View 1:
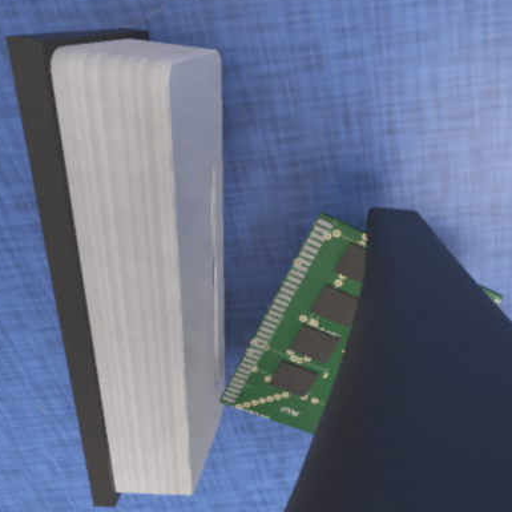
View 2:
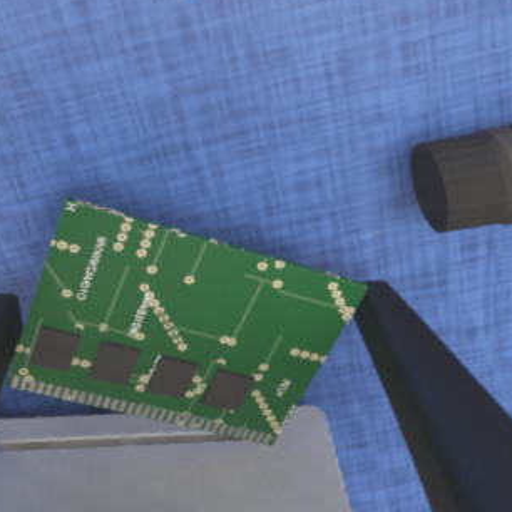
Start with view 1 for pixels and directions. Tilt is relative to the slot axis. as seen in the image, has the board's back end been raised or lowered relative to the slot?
it's been lowered.
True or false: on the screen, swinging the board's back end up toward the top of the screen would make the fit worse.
False
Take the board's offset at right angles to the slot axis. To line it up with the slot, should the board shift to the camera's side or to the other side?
the other side
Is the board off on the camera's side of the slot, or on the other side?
the camera's side
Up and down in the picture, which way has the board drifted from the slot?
Down
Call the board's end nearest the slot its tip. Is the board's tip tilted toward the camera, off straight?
Yes.
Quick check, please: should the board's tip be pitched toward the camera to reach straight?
No
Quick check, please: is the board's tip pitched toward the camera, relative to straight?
Yes
